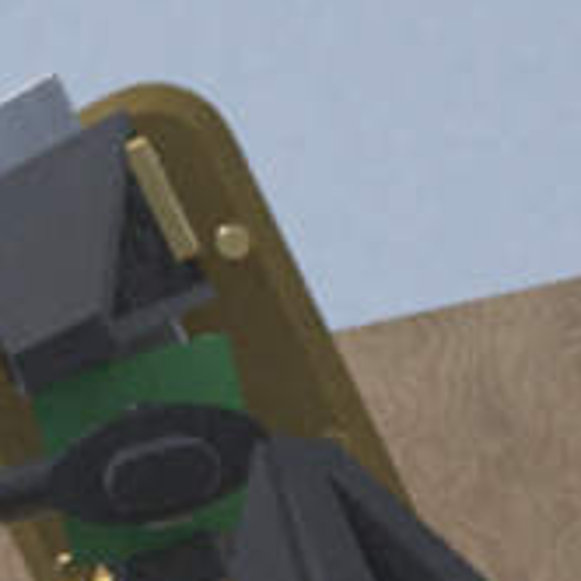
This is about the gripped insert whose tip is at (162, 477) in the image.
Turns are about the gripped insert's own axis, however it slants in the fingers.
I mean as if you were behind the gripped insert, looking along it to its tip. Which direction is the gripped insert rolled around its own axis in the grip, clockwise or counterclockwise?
Counterclockwise
